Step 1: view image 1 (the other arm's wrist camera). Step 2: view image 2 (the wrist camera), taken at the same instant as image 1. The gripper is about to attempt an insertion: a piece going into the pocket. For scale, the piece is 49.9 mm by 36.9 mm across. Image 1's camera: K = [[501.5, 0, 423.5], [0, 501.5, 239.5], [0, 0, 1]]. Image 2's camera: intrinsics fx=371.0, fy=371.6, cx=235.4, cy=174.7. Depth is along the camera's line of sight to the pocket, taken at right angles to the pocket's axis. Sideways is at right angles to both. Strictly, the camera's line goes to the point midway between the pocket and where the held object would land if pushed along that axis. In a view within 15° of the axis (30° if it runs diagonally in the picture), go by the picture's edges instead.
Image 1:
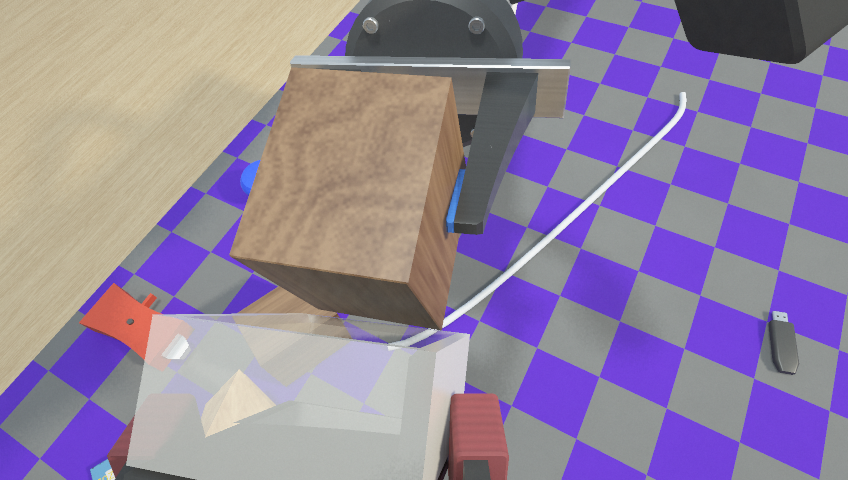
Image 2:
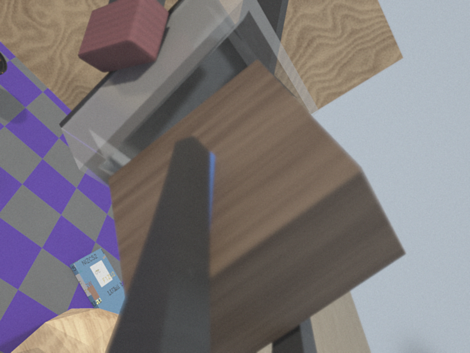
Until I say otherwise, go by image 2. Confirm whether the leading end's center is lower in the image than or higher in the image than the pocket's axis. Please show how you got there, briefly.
Leading end at (218,159), pocket at (218,135)
Gap along the axis ≈ 6.0 mm
Pushed straight in, it lands at (208,150)
Its miss has a component of 16.9 px toward the bottom of the picture
Scale that way ≈ 3.3 px/mm
Offset = 16.9 / 3.3 = 5.1 mm
Final answer: Lower
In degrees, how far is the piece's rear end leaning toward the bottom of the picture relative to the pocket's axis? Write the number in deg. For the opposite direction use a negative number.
12
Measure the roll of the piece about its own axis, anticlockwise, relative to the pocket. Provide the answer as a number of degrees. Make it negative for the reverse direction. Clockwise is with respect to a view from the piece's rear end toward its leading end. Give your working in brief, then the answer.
Across its leading end, its midline runs from (153,209) to (287,106)
Matched to the pocket, that would run from (154,209) to (286,105)
So it's rolled about 1° clockwise
Final answer: -1
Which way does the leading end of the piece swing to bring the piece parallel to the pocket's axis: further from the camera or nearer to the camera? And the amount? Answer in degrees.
Nearer, 3°
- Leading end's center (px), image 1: (352,299)
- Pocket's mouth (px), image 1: (348,326)
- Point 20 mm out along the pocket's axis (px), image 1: (359,238)
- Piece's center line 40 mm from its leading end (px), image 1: (388,151)
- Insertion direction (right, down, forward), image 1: [-0.11, 0.99, -0.12]
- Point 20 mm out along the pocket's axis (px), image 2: (254,167)
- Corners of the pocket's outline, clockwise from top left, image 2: (247,21), (303,112), (195,223), (108,165)
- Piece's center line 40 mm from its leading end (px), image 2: (274,267)
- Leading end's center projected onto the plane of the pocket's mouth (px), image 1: (349,325)
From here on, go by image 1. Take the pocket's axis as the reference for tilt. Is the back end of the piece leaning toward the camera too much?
No
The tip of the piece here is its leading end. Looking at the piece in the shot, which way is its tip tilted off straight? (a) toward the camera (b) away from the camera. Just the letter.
a
